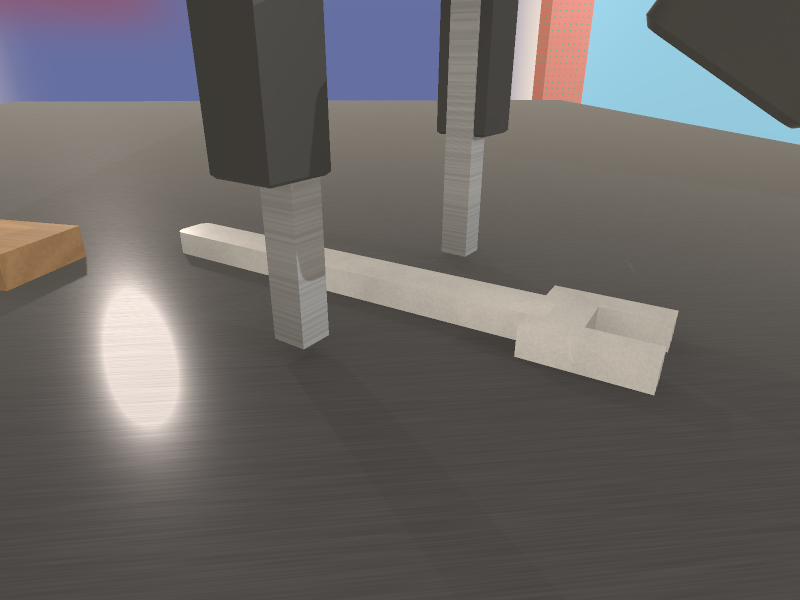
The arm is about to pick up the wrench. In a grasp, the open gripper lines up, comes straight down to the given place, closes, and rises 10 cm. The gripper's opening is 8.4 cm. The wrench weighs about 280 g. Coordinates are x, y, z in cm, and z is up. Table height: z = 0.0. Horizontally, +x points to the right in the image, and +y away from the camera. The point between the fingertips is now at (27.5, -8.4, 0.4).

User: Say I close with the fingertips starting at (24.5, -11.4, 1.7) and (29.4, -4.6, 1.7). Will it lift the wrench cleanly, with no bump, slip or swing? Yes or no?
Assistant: No
